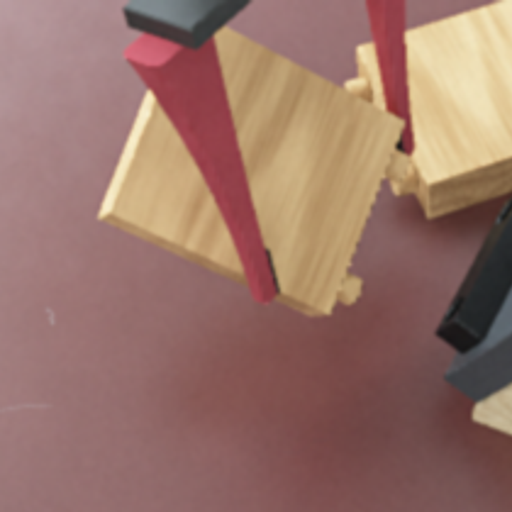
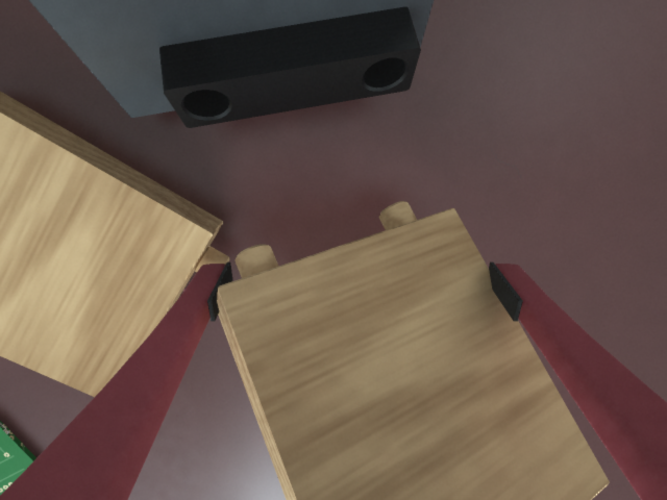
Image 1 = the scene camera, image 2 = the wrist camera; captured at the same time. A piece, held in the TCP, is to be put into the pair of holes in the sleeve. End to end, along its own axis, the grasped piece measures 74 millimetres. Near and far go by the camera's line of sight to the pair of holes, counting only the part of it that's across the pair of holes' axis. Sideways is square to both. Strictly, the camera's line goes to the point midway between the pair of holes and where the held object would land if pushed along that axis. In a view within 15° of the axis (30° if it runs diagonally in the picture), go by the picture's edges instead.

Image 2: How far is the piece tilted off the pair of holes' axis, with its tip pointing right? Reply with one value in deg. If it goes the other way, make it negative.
-13
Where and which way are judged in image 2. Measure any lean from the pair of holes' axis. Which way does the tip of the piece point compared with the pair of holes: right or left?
Left
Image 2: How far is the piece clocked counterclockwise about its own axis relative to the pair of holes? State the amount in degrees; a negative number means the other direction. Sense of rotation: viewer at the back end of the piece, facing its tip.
-18
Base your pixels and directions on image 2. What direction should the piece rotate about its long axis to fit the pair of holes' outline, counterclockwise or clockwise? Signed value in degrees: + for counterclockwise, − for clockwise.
18
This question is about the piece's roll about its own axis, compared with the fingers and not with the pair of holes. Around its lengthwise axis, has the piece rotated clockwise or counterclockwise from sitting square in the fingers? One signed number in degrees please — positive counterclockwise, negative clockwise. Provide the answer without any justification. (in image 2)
-18
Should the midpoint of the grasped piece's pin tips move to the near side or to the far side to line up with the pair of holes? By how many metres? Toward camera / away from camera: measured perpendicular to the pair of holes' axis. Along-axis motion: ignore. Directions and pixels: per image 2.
0.0178 m to the near side
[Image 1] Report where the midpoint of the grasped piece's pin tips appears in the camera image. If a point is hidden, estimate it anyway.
(380, 231)
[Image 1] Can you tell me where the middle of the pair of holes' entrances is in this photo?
(480, 259)
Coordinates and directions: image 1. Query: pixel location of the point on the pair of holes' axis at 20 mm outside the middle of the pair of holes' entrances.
(425, 216)
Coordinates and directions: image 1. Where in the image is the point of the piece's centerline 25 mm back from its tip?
(303, 193)
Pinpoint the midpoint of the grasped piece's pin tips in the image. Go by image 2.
(328, 228)
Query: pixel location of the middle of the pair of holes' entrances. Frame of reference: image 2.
(297, 90)
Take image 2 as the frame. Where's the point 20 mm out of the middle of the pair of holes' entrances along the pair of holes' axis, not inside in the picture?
(314, 175)
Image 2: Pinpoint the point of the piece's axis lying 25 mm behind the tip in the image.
(373, 324)
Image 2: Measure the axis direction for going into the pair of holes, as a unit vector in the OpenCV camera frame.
[-0.19, -0.95, 0.24]
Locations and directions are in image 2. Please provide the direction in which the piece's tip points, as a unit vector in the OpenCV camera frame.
[-0.41, -0.88, 0.24]
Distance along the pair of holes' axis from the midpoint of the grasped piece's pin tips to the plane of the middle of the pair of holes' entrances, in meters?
0.0258 m
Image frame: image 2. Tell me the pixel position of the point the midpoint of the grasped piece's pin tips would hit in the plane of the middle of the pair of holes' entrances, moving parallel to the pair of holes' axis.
(309, 134)
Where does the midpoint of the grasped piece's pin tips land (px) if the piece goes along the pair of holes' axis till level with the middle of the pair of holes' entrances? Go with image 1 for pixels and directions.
(450, 284)
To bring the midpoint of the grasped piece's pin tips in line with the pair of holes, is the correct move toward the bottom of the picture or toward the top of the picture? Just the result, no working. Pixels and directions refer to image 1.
Up
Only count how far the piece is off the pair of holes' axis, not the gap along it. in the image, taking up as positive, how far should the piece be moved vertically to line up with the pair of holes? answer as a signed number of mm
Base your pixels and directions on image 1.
+11.1 mm
